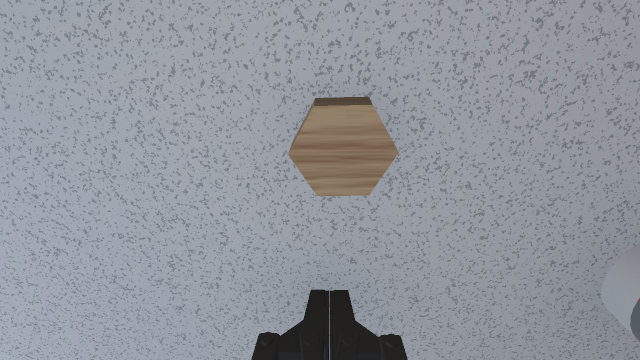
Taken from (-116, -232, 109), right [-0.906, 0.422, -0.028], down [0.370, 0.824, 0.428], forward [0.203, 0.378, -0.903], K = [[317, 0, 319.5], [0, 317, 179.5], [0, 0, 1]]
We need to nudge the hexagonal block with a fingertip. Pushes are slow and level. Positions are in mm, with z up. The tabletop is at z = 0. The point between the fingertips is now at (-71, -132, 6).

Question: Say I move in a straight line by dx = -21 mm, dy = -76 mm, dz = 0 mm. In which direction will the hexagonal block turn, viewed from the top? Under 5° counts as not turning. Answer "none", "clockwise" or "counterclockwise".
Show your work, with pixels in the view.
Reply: The push goes from (329, 304) to (293, 136).
In the view, it goes mostly up.
The center of mass is at (342, 146).
The push's line passes left of the center of mass.
Pushing up, left of the center of mass, turns it clockwise.
Answer: clockwise
